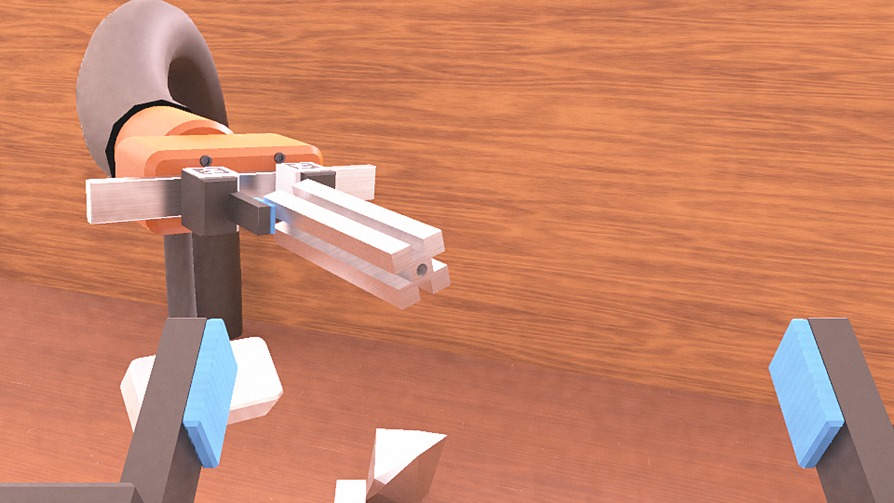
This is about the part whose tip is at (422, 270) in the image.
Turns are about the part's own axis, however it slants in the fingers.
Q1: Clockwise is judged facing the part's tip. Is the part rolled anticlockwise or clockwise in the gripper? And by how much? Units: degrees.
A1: 17° anticlockwise
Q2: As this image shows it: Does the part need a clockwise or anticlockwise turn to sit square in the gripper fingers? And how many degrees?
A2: 17° clockwise
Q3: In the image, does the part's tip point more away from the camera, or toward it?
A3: Toward
